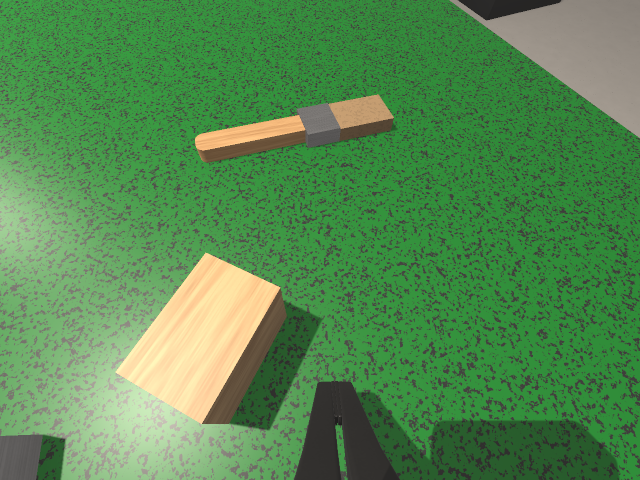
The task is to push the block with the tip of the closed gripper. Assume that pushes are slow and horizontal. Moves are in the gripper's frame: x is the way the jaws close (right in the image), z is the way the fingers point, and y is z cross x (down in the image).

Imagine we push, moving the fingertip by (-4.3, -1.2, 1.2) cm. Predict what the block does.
It slides along with almost no turn.
